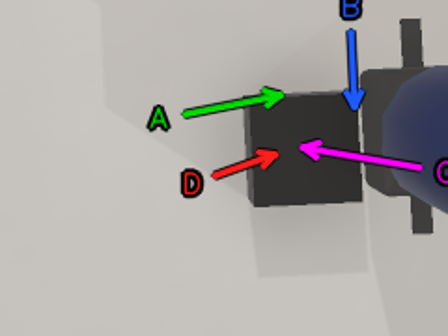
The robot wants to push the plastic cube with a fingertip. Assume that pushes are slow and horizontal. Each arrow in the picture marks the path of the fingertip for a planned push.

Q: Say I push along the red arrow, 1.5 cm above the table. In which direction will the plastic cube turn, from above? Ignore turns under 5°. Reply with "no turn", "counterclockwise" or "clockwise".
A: no turn
